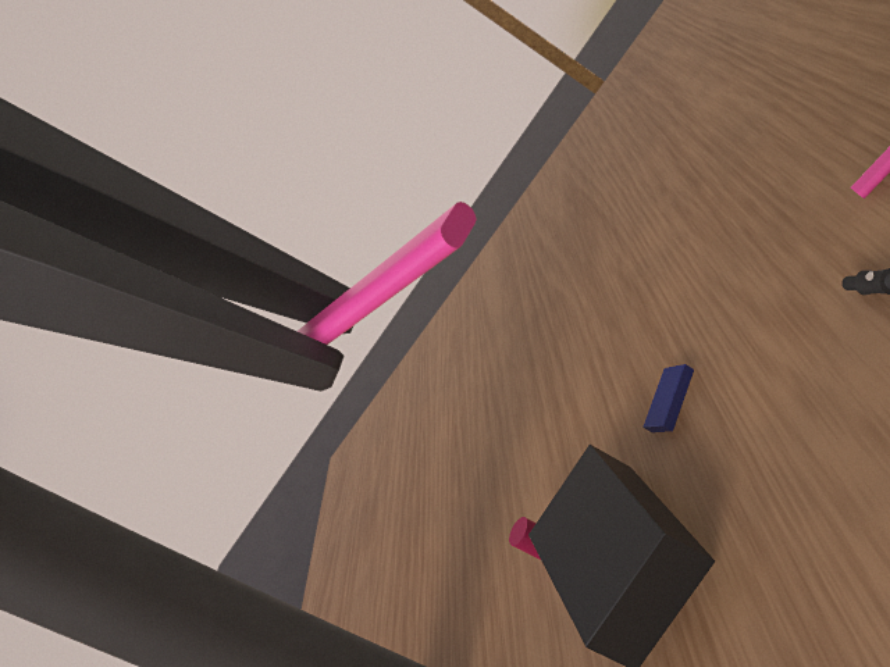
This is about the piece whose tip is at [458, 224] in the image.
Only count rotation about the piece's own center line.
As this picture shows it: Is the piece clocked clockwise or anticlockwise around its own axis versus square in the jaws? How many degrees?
Clockwise, 12 deg
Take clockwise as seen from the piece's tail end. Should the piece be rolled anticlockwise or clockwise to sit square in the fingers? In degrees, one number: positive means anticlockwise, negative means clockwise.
-12
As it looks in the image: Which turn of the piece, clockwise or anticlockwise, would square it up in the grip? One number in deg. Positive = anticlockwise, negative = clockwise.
12
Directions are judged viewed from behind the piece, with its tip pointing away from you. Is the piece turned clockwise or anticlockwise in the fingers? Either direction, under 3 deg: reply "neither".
Anticlockwise
